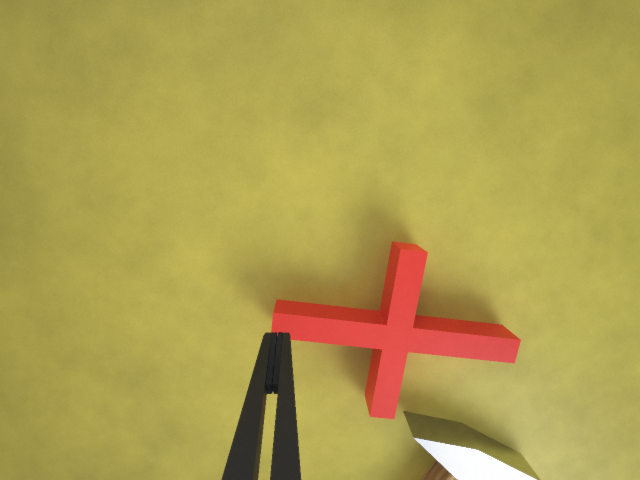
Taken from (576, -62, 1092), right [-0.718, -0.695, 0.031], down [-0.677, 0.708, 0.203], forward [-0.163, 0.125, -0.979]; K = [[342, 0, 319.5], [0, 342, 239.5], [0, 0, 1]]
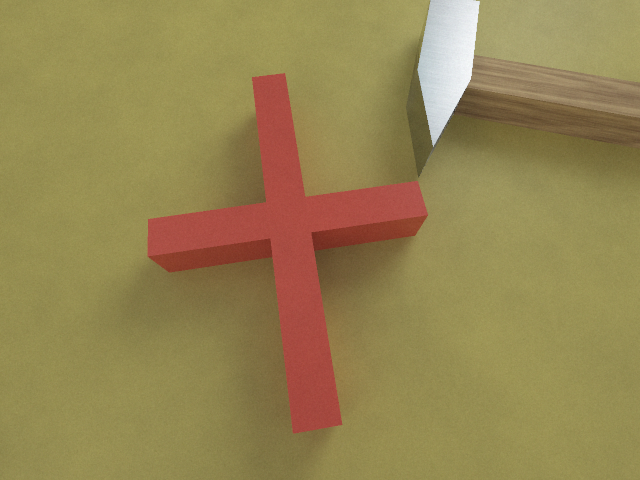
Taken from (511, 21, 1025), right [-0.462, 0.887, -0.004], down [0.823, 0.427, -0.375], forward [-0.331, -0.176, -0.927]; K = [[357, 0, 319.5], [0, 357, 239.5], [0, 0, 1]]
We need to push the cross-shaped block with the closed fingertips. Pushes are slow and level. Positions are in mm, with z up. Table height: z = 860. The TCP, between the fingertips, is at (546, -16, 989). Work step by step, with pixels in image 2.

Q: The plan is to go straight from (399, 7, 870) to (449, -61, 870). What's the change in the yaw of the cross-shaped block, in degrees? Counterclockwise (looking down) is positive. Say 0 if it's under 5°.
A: Center of mass: (290, 227)
Path: (397, 161) to (232, 184)
Looking along the push, its line passes 29 mm right of the center of mass.
Pushing on the right turns it counterclockwise.
Answer: 24
